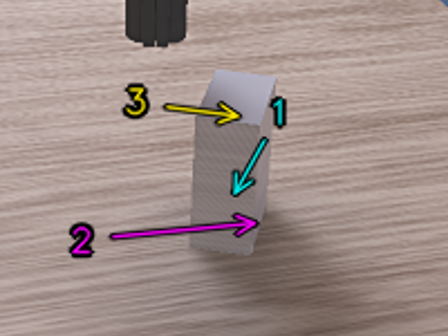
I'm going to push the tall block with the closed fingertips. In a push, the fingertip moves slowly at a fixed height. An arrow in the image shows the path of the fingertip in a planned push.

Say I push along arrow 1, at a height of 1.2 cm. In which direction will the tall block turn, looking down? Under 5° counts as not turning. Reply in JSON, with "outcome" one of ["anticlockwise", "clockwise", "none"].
{"outcome": "none"}

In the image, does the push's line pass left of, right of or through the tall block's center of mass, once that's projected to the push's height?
Through it

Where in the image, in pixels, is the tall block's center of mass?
(233, 161)

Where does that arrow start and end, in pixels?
From (264, 139) to (235, 192)
